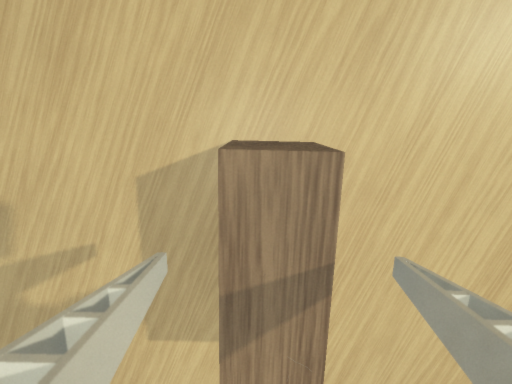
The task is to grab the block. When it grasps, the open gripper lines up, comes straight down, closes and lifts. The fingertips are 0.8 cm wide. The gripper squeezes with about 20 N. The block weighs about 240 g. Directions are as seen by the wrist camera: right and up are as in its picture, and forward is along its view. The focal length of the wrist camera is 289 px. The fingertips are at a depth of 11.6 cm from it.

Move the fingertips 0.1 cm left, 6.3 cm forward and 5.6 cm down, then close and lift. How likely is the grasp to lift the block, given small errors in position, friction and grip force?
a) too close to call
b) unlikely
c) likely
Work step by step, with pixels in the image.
Open fingertips: [197, 327] and [343, 330]
Their height above the table: 2.8 cm
Way in: clear.
The fingers overlap it by 3.9 cm from their tips.
Width at the pads: 5.0 cm
Once gripped, the pads press on it head-on.
Weight: about 240 g
Center of mass: [272, 251], 5.7 cm horizontally from the middle of where it's gripped
The pads can hold that.
Answer: c

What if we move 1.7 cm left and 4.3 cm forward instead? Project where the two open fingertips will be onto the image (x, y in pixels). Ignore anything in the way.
[160, 243] and [326, 246]
